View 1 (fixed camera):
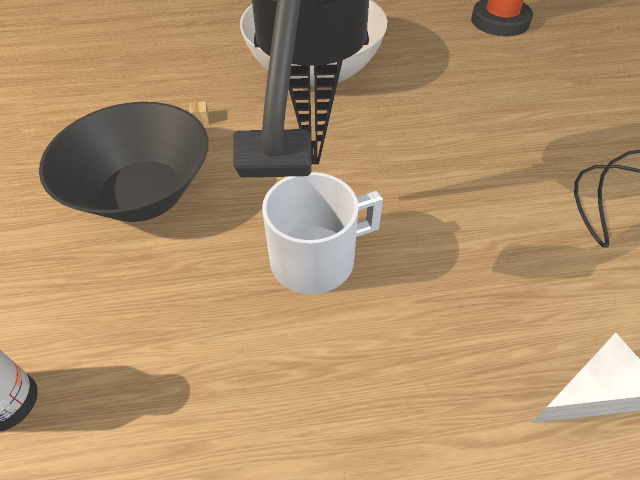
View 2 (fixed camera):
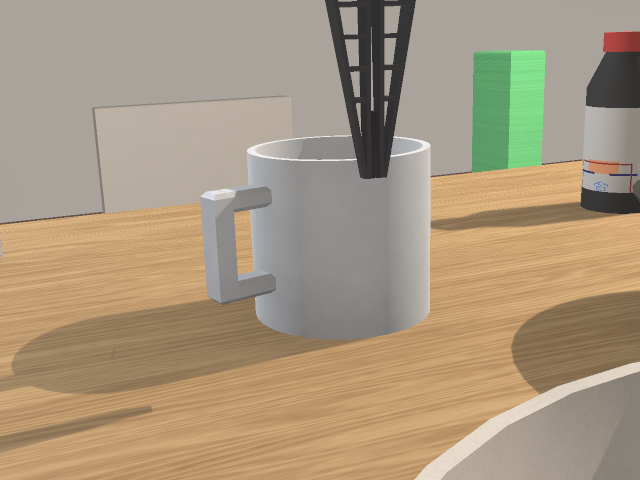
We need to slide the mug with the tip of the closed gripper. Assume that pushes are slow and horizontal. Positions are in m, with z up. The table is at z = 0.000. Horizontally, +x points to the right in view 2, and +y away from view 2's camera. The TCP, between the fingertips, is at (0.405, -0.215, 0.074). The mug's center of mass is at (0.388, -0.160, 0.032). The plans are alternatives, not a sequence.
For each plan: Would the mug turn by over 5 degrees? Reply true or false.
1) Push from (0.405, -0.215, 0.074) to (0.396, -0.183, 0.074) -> false
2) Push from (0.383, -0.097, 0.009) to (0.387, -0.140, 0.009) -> false
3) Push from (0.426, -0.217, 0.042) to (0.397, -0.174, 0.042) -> false
